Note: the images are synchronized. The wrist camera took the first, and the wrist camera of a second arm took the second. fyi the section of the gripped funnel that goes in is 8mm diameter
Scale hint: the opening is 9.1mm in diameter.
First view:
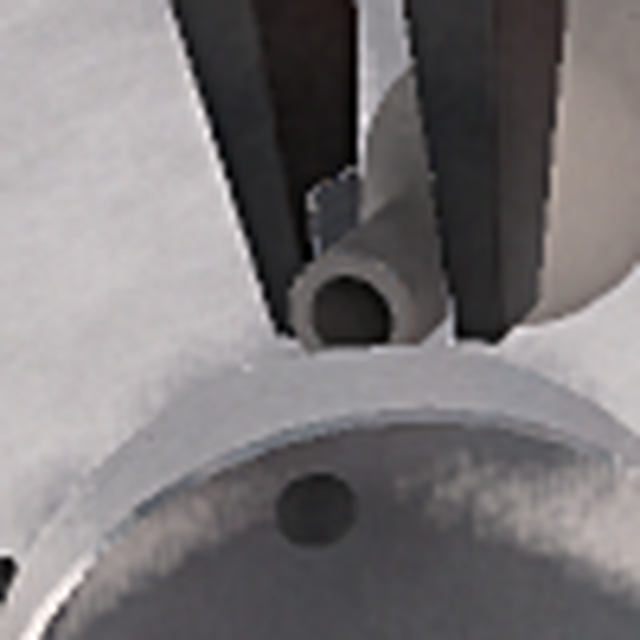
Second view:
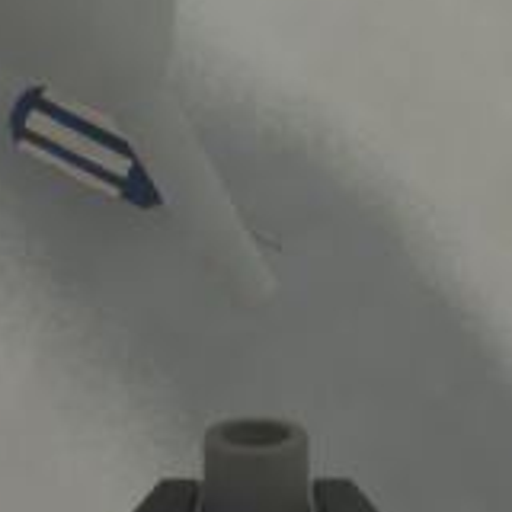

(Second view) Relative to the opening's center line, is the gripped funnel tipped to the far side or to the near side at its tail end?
Far side

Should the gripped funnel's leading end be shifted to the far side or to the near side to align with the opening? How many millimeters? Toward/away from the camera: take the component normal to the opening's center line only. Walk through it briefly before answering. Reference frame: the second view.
The second view: leading end at [255, 299], opening at [256, 433]
The first view: leading end at [279, 380], opening at [351, 317]
Let g be the gap along the axis, d the offset away from the second view's camera, and s the offset to the right in the second view
s ≈ 0.0 mm
In the second view it looks 16.8 mm out along the axis: 0.94 g + 0.34 d = 16.8
In the first view it looks -0.1 mm across the axis (down is positive): 0.78 d - 0.62 s = -0.1
Solving: g = 17.9 mm, d = -0.1 mm
Answer: Far side, 0.1 mm

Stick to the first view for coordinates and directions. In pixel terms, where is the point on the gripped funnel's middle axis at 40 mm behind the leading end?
[335, 579]

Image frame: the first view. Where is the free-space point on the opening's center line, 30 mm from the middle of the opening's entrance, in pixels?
[222, 432]

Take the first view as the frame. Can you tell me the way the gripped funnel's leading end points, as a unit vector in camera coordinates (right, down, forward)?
[-0.16, -0.23, 0.96]

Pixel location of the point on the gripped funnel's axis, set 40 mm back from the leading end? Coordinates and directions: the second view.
[93, 21]

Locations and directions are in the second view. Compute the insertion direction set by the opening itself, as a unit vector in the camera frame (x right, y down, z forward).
[0.00, 0.99, 0.16]

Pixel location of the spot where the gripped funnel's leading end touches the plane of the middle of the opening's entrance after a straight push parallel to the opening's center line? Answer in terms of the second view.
[255, 434]

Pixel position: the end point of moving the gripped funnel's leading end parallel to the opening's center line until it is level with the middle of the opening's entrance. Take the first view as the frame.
[351, 316]

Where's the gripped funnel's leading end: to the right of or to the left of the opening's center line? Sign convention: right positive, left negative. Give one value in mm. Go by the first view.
0.0

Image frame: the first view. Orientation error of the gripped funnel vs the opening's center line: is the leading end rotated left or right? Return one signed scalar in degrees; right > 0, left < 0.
-30

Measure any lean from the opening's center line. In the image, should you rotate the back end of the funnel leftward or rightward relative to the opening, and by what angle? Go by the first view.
Leftward, 30°
